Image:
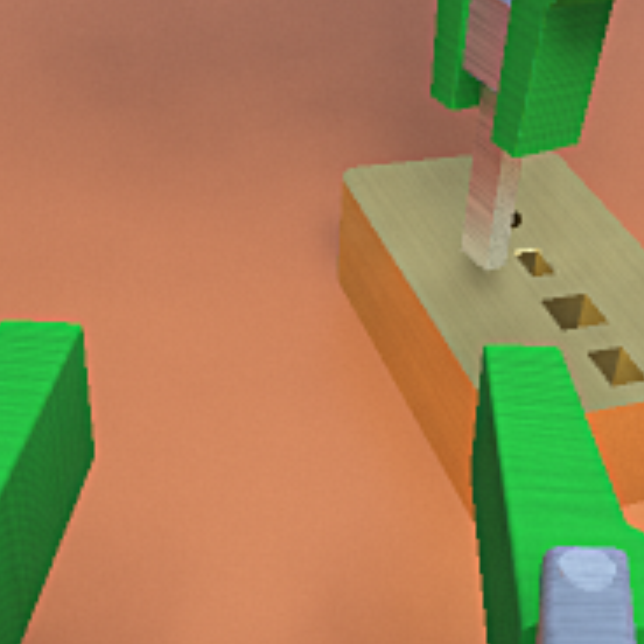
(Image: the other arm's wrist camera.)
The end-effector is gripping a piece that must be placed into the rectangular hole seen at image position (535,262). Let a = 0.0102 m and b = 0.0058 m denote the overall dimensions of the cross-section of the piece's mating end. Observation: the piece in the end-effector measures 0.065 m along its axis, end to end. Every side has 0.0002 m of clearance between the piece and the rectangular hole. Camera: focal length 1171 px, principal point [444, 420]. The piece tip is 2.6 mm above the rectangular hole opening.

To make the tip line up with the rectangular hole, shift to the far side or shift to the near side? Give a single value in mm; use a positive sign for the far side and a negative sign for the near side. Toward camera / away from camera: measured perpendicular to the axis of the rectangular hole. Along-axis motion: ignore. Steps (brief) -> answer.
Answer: Tip at [482, 258], rectangular hole at [535, 262]
Gap along the axis ≈ 2.6 mm
Pushed straight in, it lands at [481, 267]
Its miss has a component of 13.9 px to the near side
Scale that way ≈ 2.26 px/mm
Offset = 13.9 / 2.26 = 6.2 mm
Final answer: 6.2
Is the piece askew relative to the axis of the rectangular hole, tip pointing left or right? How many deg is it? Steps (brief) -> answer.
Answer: Tip at [482, 258]
20 mm back along its center line: [493, 183]
If it were straight, that would be at [493, 183]
The difference has a component of 0.0 px left
At about 4.43 px/mm, that's 0.0 / 4.43 = 0.0 mm
Its rear end leans asin(0.0 / 20) = 0° that way
Final answer: 0°
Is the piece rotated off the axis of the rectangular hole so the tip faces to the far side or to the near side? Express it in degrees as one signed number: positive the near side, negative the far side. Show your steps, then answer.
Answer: If it were straight, the piece would be seen about 58° from end-on
It's seen about 58° from end-on
Its rear end leans 58 - 58 = 0°
Final answer: 0
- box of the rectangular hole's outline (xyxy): [515, 249, 556, 275]
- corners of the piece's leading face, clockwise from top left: [460, 250], [480, 245], [505, 266], [485, 272]
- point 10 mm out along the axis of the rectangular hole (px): [541, 226]
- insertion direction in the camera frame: [-0.10, 0.75, 0.65]
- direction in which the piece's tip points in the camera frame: [-0.10, 0.75, 0.65]
